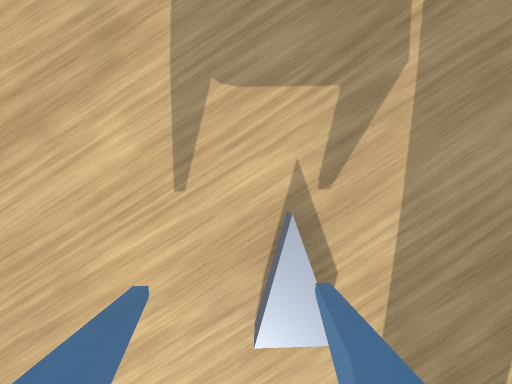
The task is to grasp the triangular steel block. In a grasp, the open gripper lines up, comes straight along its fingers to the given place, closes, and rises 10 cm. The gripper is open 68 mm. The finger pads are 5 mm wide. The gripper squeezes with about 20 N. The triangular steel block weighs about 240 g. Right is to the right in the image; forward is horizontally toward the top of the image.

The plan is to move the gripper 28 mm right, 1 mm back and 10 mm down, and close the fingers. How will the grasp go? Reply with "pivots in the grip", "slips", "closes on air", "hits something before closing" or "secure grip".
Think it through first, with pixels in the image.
Open fingertips: [219, 286] and [373, 283]
Their height above the table: 30 mm
Way in: clear.
Between the pads: nothing. They close 4 mm short of it.
Answer: closes on air
